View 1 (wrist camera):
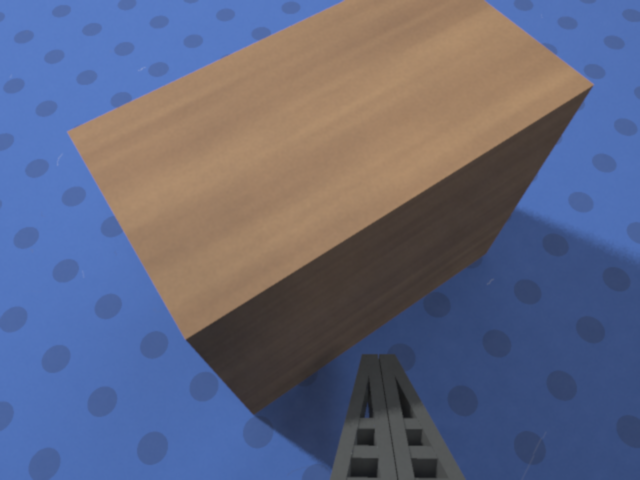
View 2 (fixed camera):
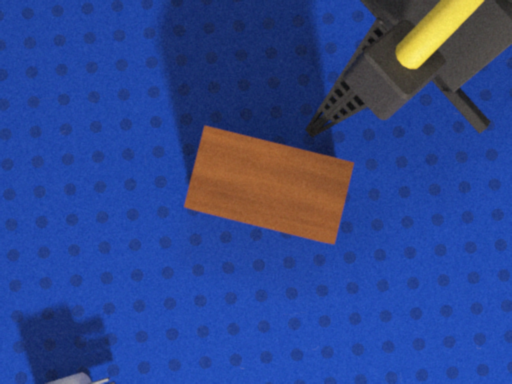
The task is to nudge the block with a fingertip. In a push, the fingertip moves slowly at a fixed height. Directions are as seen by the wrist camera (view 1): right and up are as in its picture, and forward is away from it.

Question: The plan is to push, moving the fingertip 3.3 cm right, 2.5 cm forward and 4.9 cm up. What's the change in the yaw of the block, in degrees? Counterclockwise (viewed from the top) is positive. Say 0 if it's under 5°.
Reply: 13

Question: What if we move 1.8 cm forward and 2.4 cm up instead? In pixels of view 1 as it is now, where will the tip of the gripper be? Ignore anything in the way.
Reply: (368, 247)

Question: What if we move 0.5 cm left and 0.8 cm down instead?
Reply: (351, 403)

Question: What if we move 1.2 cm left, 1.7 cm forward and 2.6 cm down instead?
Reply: (318, 455)

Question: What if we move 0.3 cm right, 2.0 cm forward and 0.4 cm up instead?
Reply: (379, 328)

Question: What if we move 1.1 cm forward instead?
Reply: (372, 353)

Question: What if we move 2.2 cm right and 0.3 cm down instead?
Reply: (483, 382)
